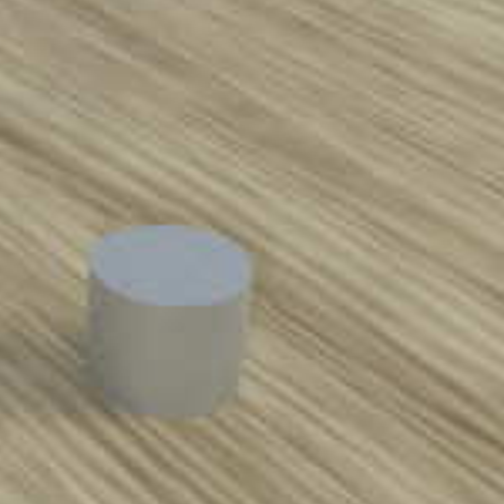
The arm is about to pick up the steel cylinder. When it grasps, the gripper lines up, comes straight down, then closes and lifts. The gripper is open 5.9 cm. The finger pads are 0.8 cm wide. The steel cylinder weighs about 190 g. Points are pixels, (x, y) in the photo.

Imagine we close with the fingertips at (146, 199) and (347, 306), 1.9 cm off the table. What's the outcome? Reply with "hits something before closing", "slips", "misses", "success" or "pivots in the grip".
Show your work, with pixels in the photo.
Way in: clear.
Between the pads: nothing. They close 0.7 cm to the side of it.
Answer: misses
